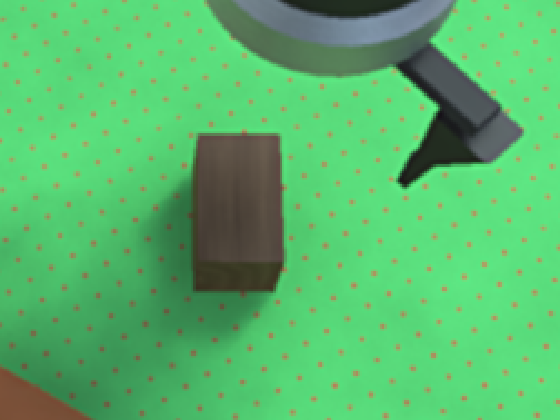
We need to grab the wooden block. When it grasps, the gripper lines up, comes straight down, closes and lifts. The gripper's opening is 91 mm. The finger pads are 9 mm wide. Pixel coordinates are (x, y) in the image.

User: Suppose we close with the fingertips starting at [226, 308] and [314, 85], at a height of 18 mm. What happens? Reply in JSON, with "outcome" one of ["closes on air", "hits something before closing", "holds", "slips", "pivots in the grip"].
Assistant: {"outcome": "slips"}
